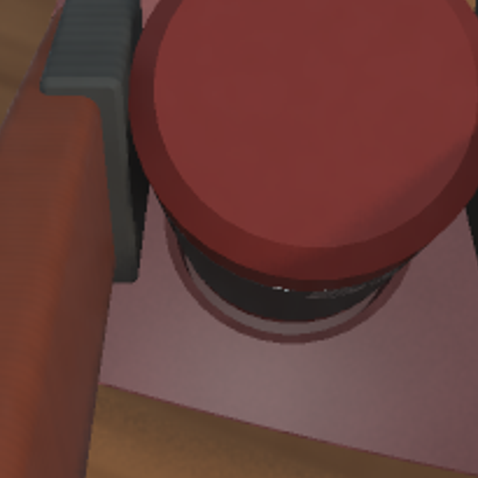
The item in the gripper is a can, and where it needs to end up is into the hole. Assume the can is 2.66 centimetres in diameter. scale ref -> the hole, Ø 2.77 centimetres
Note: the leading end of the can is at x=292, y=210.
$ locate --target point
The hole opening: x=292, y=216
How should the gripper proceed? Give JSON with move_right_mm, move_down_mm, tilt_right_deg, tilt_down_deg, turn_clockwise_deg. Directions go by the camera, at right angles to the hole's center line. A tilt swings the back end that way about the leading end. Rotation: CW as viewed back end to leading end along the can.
{"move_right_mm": 0.0, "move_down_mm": 0.5, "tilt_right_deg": 0, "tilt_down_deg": 0, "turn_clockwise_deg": 0}
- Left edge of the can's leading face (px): x=195, y=210
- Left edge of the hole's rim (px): x=174, y=215
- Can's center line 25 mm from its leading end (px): x=301, y=166
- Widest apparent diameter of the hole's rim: 235 px
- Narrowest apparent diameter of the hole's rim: 229 px
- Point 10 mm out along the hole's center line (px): x=295, y=201
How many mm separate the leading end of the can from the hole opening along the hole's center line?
Hard to tell when looking along the axis: probably 0 to 4 mm. A side view would settle it.
